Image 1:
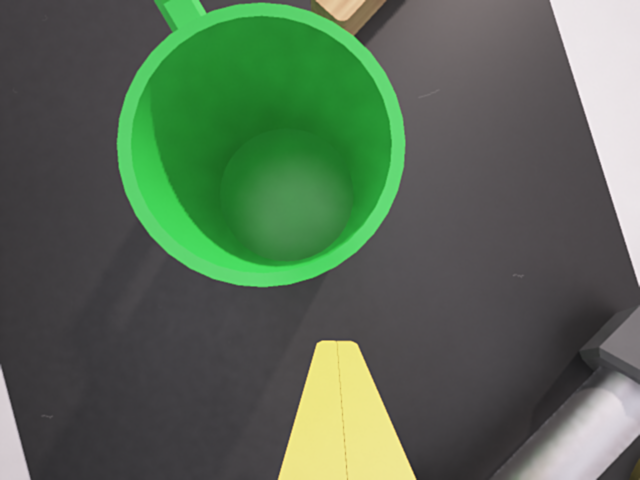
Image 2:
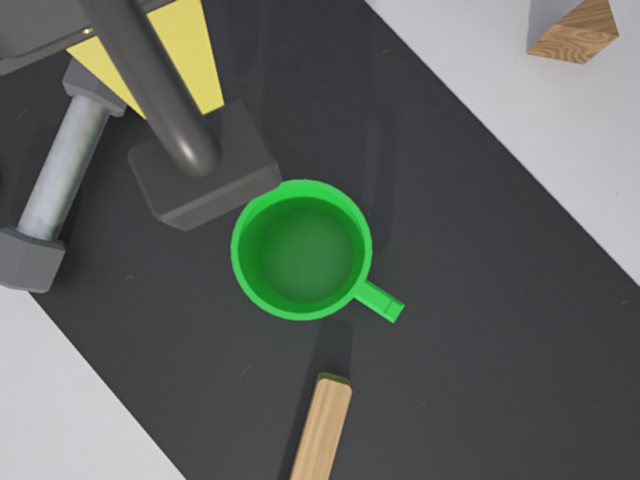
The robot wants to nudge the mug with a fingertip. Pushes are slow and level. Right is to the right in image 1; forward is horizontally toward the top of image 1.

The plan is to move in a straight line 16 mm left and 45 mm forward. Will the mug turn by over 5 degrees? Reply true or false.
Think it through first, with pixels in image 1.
The push goes from (336, 344) to (295, 229).
In image 1, it goes mostly up.
The center of mass is at (273, 169). Projected to the push's height, it's at (271, 164).
The push's line passes through the center of mass.
Pushing up, through the center of mass, slides it with almost no turn.
Answer: false

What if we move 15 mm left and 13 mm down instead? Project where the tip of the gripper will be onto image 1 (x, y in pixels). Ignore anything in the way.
(300, 335)

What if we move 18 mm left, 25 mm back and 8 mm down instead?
(291, 399)
